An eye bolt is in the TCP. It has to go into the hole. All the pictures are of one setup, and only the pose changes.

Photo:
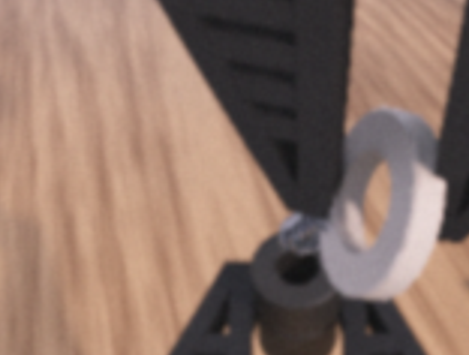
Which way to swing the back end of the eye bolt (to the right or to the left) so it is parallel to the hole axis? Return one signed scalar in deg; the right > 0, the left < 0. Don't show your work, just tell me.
-25
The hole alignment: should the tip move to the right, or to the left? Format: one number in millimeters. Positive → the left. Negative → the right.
-0.1
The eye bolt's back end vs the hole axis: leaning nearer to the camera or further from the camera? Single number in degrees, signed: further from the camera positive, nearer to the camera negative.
-21
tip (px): (297, 234)
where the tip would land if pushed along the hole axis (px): (297, 264)

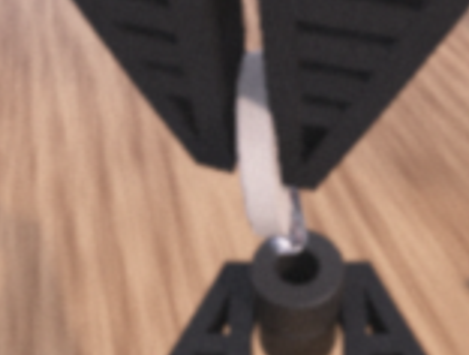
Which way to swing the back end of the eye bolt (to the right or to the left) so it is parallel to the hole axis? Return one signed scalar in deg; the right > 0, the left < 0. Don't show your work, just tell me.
6
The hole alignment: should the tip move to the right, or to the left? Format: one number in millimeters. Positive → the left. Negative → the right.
-1.3
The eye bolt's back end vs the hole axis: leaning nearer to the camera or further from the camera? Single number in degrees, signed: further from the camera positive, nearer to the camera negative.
1
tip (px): (286, 237)
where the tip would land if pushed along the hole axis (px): (287, 262)

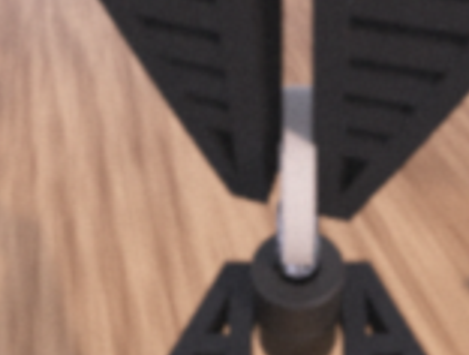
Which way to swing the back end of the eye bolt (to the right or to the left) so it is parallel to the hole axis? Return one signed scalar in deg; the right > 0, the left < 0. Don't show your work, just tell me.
0
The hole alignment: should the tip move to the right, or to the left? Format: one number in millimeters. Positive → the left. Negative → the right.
0.0
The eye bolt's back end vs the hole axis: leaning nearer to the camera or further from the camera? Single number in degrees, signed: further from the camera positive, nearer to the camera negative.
0
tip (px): (297, 259)
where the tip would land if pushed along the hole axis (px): (297, 265)

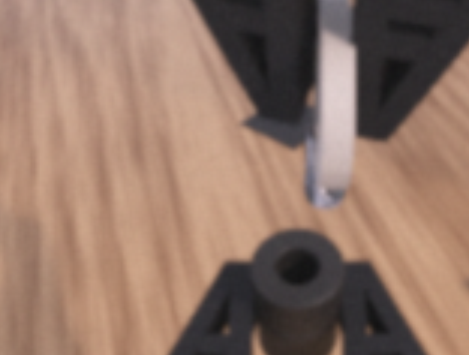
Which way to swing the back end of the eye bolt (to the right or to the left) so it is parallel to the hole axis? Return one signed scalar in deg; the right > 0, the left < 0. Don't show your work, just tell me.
-1
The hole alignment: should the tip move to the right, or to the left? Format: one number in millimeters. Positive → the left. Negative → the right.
3.1
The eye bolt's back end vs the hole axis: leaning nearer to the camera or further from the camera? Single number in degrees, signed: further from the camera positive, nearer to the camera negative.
-1
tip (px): (324, 192)
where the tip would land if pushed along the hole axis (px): (322, 243)

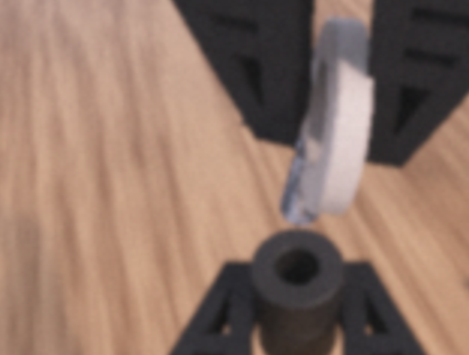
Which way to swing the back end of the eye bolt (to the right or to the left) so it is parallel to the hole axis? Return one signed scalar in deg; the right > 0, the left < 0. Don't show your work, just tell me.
-10
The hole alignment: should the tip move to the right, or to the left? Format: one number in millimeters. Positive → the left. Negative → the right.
0.2
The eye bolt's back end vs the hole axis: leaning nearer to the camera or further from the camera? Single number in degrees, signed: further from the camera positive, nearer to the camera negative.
-3
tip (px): (299, 208)
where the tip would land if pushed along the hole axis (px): (299, 257)

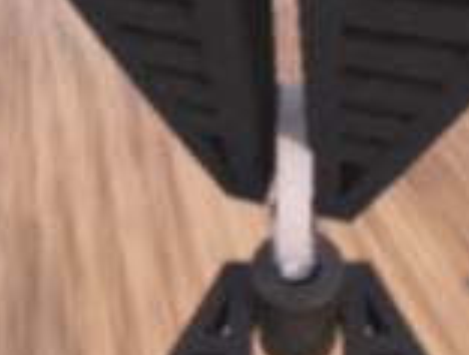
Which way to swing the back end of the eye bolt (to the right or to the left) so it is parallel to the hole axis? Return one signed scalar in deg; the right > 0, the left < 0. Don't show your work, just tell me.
0
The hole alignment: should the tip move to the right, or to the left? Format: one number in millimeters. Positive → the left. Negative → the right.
-0.5
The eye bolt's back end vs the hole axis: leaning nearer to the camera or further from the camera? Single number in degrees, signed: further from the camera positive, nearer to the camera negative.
1
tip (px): (293, 262)
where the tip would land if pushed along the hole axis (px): (293, 280)

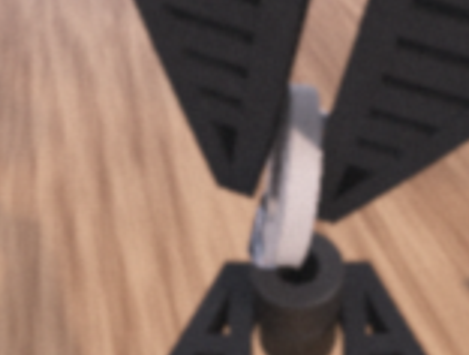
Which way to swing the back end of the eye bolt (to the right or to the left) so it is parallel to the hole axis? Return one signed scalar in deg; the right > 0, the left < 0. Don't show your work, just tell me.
-9
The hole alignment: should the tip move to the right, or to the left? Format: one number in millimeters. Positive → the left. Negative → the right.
-3.9
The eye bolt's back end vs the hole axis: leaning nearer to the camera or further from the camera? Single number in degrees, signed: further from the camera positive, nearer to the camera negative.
-4
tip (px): (266, 251)
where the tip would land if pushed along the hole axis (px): (266, 261)
